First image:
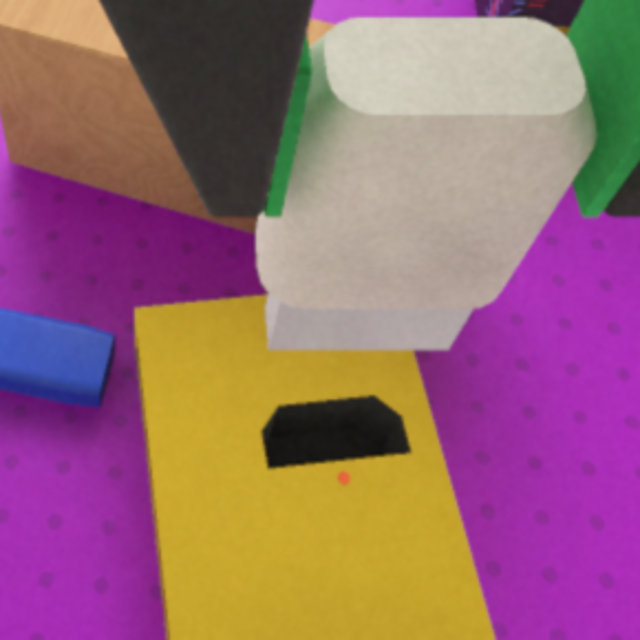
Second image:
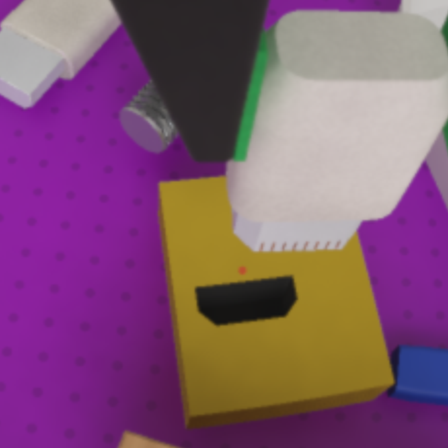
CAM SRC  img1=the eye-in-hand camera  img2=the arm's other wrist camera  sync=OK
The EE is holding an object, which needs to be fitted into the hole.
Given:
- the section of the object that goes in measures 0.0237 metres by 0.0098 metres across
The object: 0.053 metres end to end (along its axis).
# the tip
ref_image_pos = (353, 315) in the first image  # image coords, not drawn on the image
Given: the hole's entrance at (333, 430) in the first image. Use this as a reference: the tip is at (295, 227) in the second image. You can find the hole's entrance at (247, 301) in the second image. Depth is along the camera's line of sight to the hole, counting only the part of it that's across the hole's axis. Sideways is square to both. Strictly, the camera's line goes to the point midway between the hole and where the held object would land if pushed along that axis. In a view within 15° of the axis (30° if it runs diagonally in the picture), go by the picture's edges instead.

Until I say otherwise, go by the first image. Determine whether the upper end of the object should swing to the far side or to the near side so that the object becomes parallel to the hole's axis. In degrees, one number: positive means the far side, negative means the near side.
0.0

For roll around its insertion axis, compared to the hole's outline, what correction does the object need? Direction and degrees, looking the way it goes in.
Counterclockwise 6.2°

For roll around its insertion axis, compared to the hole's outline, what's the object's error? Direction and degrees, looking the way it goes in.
Clockwise 6.2°
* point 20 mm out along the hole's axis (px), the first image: (353, 385)
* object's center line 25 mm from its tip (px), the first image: (390, 221)
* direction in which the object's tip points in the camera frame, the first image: [0.00, 0.59, 0.81]
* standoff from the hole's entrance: 42.8 mm
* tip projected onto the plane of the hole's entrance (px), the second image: (263, 304)
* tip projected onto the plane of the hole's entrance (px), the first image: (310, 424)

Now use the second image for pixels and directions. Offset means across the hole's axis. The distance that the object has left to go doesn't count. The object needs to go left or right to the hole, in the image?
Left
